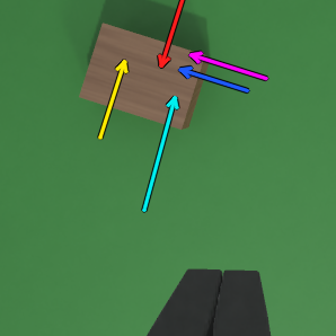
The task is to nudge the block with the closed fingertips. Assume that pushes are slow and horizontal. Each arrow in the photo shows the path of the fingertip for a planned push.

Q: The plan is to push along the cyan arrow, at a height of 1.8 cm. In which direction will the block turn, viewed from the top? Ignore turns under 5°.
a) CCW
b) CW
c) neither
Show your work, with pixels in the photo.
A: The push goes from (144, 210) to (174, 97).
In the photo, it goes mostly up.
The center of mass is at (147, 77).
The push's line passes right of the center of mass.
Pushing up, right of the center of mass, turns it counterclockwise.
Answer: a
